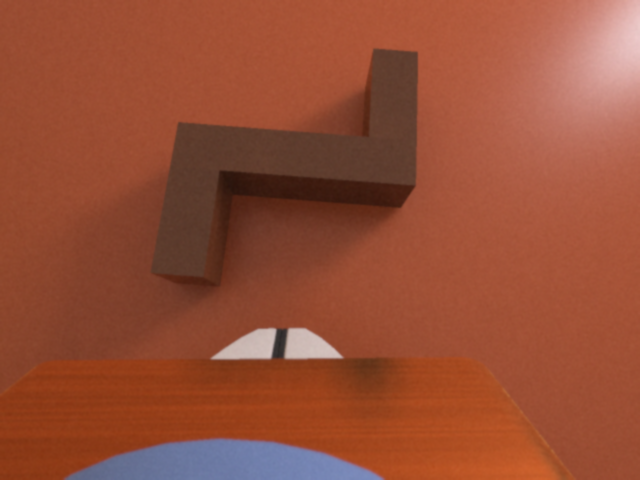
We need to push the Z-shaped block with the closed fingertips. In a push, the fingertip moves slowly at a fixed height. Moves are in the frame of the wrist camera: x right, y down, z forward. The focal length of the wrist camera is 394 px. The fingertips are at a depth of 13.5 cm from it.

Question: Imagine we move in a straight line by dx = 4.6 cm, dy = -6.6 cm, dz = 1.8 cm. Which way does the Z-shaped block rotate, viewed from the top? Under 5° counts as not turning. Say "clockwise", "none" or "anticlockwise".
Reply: anticlockwise
